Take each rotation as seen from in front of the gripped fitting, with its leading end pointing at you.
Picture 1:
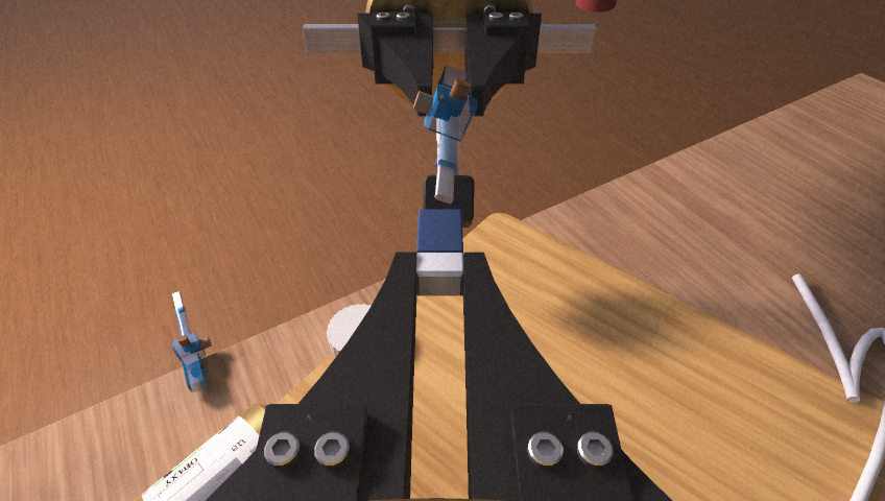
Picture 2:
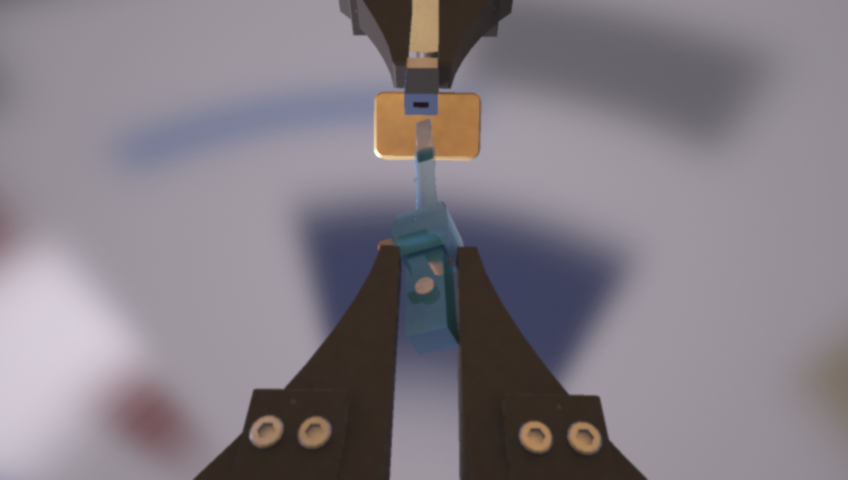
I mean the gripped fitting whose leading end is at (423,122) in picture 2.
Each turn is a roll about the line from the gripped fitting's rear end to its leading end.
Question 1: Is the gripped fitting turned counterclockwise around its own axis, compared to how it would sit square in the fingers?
No
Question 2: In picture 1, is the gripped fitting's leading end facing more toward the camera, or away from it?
Toward
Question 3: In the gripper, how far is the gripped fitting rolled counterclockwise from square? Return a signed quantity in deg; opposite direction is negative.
-21
